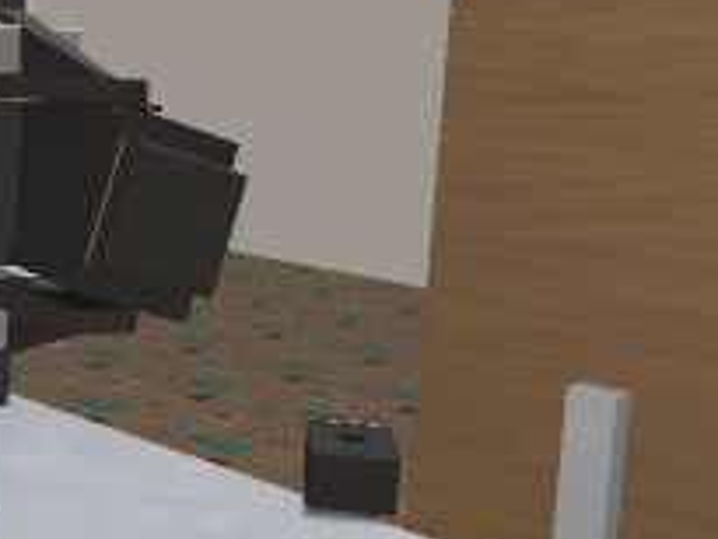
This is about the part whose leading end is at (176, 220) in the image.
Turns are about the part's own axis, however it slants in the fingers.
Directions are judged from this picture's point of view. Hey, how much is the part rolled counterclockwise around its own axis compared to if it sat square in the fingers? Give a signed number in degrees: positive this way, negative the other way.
-15

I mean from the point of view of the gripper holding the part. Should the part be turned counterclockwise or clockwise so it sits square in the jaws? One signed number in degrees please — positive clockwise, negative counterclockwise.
15
